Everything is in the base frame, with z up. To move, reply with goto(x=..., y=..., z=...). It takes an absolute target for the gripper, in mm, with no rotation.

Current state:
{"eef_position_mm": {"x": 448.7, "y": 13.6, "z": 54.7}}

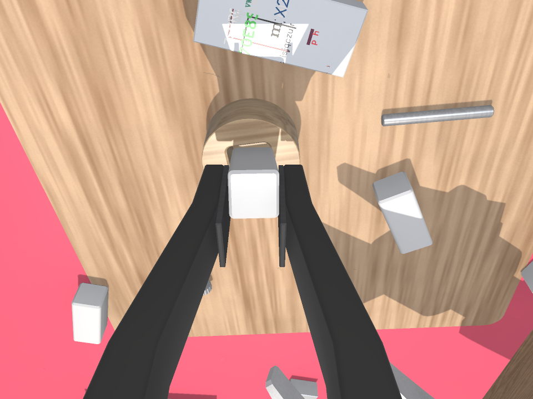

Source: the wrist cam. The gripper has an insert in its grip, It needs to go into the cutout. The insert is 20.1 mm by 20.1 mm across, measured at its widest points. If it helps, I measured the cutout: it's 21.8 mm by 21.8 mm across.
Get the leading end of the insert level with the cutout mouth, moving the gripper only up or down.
goto(x=448.7, y=13.6, z=50.1)
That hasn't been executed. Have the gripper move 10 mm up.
goto(x=448.7, y=13.6, z=64.7)
